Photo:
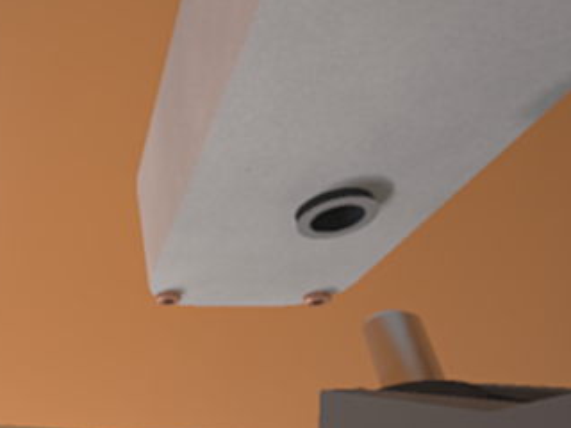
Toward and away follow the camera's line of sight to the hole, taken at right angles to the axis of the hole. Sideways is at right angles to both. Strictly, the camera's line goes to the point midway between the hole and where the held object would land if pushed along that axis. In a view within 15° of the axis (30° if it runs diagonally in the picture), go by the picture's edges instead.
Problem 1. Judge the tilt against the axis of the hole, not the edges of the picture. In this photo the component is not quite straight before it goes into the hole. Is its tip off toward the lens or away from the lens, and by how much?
Away from the lens, 6°

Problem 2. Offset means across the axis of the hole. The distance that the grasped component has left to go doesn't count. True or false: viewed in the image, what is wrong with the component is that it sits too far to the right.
True

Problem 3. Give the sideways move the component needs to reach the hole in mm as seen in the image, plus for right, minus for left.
-2 mm

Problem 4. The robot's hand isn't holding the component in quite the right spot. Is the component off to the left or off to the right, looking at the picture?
It's off to the right.

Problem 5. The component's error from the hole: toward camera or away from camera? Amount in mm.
Away from camera, 5 mm.

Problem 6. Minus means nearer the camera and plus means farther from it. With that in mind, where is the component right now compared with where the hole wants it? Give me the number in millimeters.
+5 mm
